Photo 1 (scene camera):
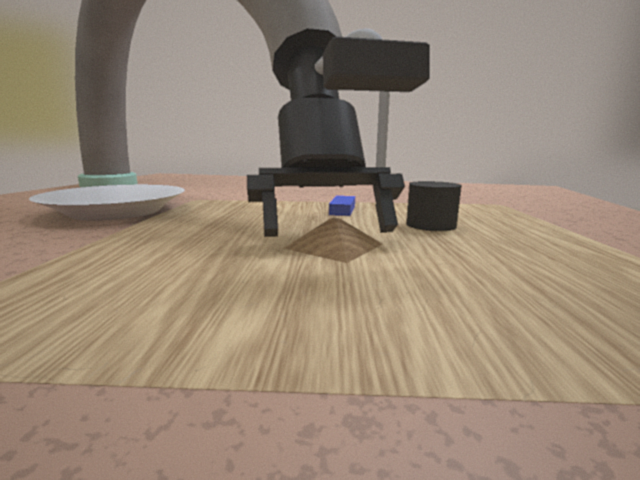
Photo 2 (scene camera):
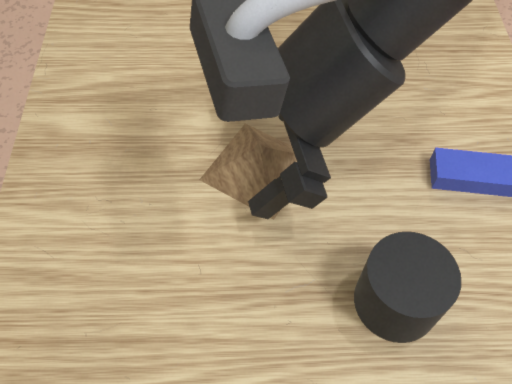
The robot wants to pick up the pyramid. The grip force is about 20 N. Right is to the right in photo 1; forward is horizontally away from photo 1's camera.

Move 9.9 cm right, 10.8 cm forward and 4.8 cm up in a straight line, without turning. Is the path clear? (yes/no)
no
